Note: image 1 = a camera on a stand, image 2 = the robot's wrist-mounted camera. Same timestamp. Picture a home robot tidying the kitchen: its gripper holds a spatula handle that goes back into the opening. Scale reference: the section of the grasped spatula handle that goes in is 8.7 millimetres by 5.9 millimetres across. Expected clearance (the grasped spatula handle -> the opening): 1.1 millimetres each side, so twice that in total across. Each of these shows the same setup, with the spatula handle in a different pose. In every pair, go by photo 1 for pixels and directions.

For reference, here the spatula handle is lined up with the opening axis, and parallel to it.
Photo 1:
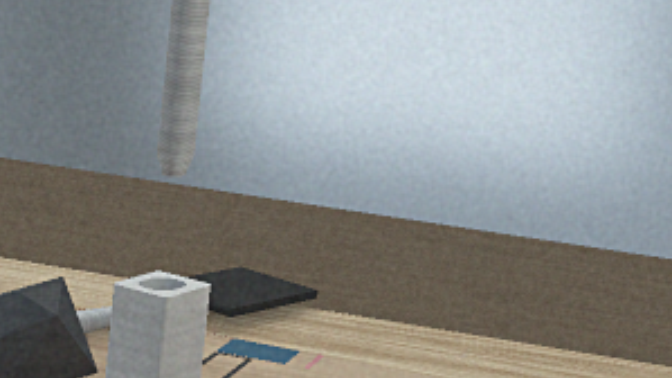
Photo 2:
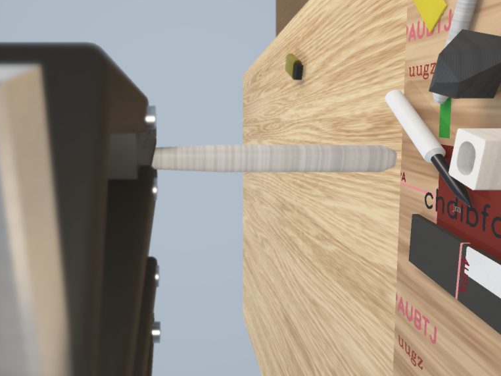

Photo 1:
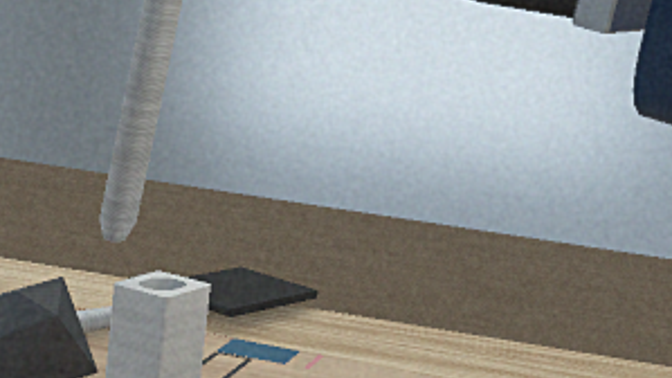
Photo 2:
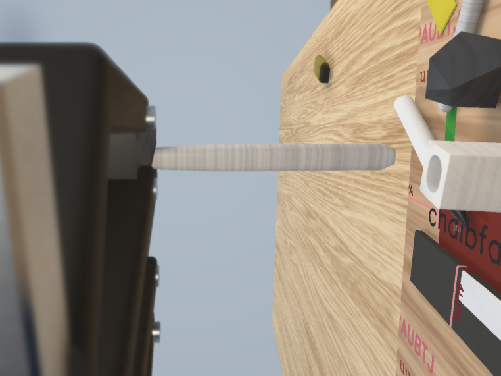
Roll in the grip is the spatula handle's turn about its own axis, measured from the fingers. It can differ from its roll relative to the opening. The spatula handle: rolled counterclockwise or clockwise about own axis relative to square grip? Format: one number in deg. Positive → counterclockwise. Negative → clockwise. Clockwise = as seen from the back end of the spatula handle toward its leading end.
0
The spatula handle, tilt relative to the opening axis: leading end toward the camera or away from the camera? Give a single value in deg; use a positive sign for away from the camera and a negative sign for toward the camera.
5
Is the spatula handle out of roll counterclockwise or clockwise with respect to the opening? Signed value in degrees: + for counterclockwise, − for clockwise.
0
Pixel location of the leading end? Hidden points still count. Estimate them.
(114, 238)

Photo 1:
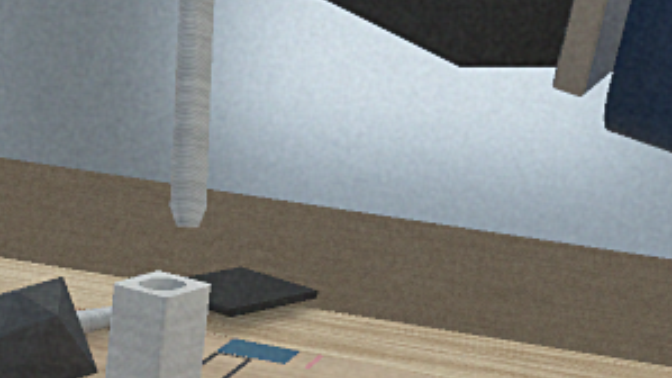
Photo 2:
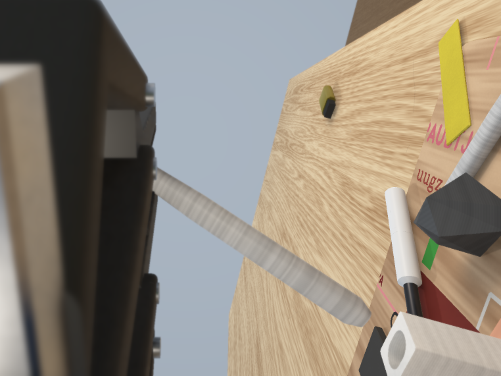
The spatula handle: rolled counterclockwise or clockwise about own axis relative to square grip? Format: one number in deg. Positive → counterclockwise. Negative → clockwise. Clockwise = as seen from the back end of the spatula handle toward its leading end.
2
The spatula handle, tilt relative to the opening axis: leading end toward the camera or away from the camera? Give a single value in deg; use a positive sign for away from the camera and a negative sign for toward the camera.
-19
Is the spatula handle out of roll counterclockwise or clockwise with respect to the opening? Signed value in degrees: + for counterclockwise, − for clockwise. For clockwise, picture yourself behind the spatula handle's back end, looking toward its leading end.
1
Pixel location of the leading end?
(187, 226)

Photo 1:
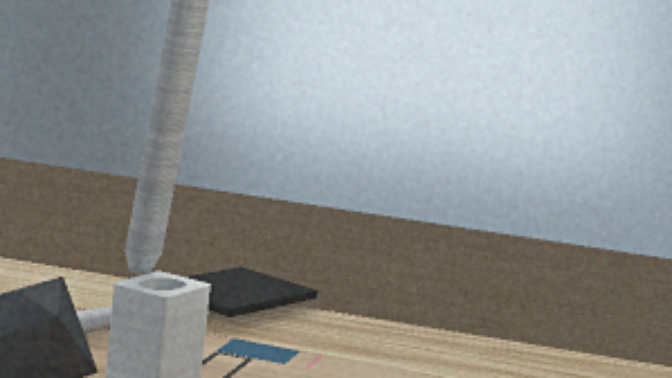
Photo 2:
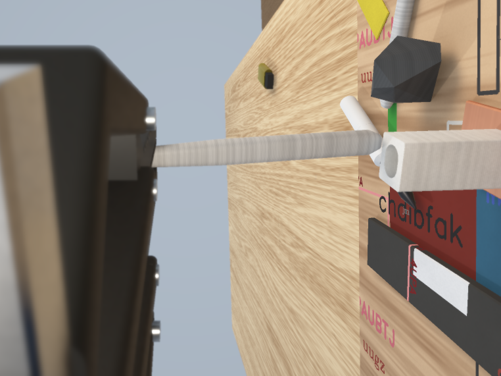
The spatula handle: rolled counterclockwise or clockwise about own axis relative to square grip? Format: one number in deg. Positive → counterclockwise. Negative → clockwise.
0
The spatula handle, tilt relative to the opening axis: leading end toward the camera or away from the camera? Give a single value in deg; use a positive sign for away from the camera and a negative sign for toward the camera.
4
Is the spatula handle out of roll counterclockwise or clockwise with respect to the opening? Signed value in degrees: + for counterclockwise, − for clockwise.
-2
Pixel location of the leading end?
(140, 270)
